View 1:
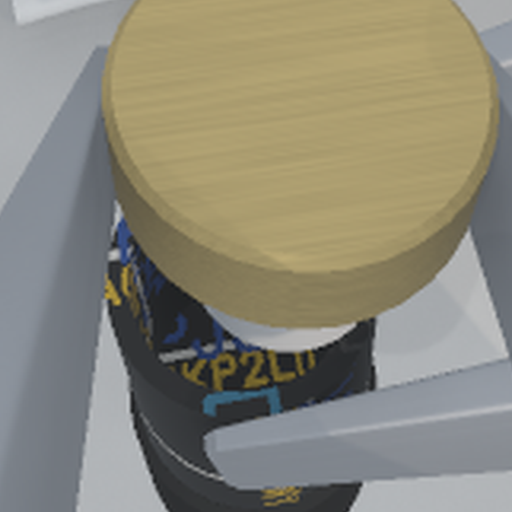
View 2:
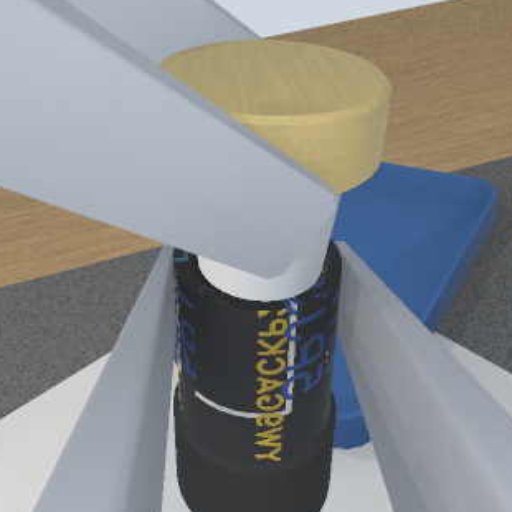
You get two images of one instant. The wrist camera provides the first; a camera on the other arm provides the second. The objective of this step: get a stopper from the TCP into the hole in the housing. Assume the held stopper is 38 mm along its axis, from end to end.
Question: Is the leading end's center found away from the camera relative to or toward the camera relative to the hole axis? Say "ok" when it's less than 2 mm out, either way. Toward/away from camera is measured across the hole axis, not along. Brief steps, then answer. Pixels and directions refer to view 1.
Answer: View 1: leading end at (284, 251), hole at (241, 269)
View 2: leading end at (259, 258), hole at (256, 254)
Let g be the gap along the axis, d the offset away from view 1's camera, and s the offset to the right in view 1
s ≈ 5.5 mm
In view 1 it looks 1.5 mm out along the axis: 0.4 g + 0.92 d - 0.04 s = 1.5
In view 2 it looks -0.7 mm out along the axis: 0.83 g - 0.01 d - 0.56 s = -0.7
Solving: g = 2.9 mm, d = 0.6 mm
Answer: ok
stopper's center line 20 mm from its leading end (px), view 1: (291, 168)
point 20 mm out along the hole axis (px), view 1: (234, 193)
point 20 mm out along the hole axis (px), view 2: (258, 166)
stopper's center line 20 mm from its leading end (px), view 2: (264, 167)
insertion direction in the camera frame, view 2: [0.01, 0.93, 0.37]
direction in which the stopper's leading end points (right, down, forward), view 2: [-0.01, 0.91, 0.43]
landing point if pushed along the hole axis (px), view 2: (259, 270)
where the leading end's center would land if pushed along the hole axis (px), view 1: (284, 261)
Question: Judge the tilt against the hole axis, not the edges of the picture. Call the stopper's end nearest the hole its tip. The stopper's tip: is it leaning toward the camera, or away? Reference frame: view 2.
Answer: away
